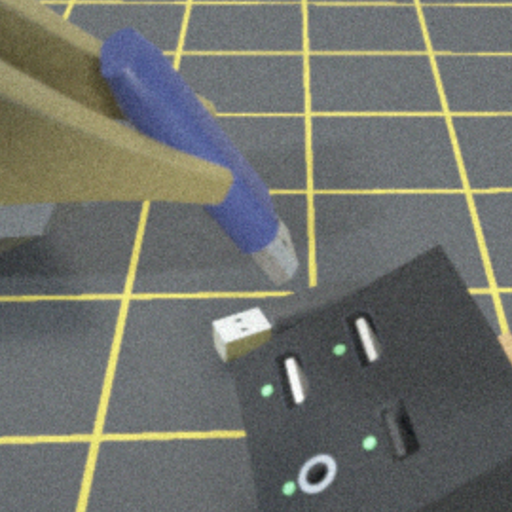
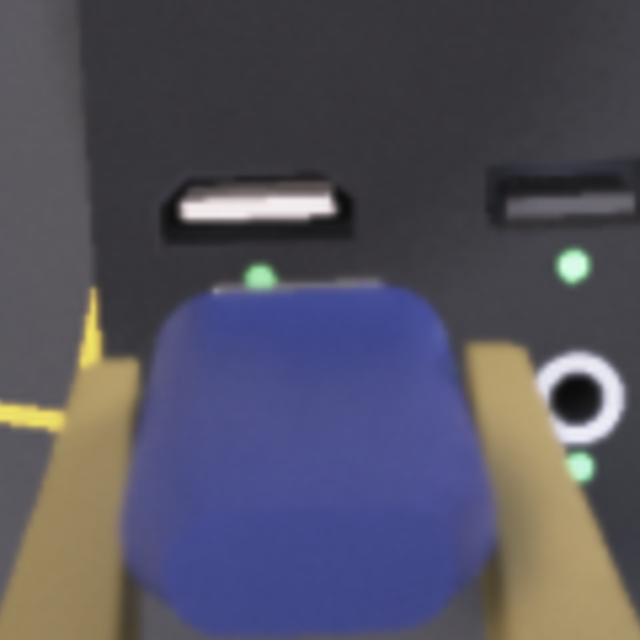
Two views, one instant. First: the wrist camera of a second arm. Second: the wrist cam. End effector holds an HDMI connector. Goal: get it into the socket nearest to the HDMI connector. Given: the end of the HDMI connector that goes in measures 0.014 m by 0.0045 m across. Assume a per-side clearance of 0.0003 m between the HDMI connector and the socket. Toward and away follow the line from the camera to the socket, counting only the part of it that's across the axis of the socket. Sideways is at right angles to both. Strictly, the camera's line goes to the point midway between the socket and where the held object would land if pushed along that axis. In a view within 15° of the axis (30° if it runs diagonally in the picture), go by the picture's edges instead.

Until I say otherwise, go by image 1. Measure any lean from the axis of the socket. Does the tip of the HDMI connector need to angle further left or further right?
Further left

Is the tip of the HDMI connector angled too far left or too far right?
Too far right

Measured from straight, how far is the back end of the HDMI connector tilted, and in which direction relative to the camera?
2°, toward the camera

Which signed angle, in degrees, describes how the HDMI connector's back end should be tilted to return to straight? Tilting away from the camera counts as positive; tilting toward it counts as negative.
+2°

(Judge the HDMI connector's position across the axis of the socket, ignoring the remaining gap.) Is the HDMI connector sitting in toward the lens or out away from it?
in

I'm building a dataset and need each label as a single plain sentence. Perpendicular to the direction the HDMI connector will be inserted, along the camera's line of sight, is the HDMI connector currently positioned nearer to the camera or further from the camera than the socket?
It is positioned nearer to the camera.

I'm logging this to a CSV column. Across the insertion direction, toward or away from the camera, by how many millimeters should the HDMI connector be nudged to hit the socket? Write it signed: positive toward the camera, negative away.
-3.5

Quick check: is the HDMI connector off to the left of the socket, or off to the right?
It's off to the left.
